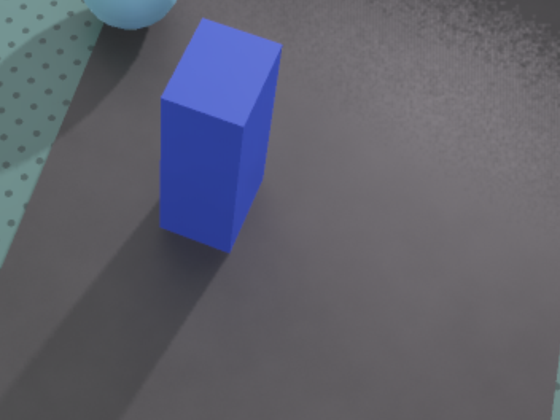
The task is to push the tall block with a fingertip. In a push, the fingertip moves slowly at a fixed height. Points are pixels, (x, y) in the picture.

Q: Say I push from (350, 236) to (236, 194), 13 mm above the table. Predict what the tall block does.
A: It slides along with almost no turn.
